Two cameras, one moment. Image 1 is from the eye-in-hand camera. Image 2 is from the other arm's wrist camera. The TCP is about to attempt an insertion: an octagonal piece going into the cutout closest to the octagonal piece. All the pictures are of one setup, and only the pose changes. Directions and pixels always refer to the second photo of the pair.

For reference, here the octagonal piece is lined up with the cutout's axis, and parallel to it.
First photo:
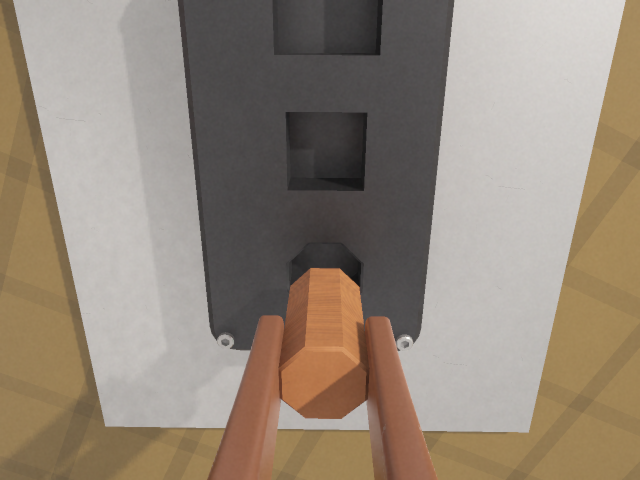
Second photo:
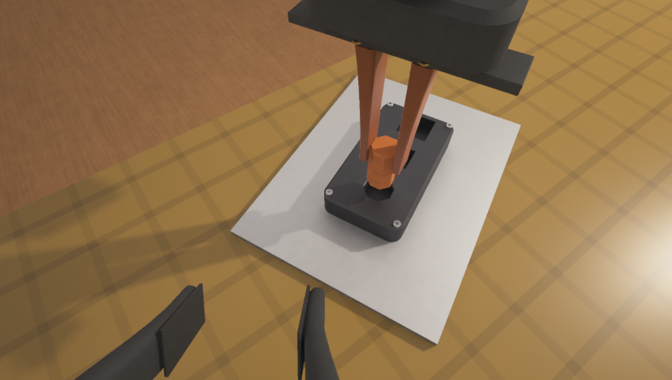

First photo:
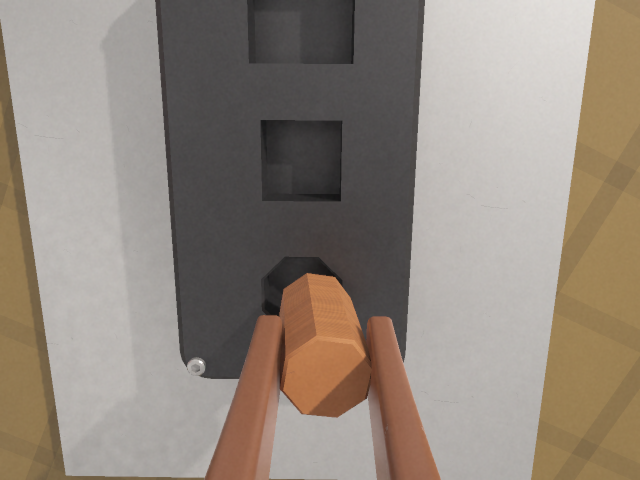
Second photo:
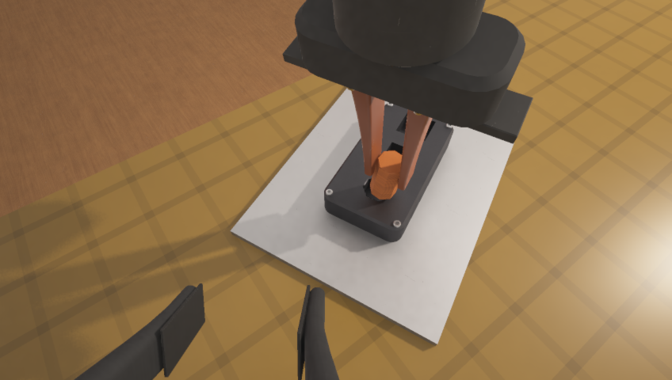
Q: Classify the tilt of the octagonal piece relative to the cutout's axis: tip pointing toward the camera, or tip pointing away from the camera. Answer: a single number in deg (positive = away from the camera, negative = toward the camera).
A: 4

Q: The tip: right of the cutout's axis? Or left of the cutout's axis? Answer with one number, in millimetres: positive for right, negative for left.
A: 3

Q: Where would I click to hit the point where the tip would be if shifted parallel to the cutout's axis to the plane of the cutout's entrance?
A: [382, 191]

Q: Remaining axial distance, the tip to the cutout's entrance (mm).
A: 4 mm
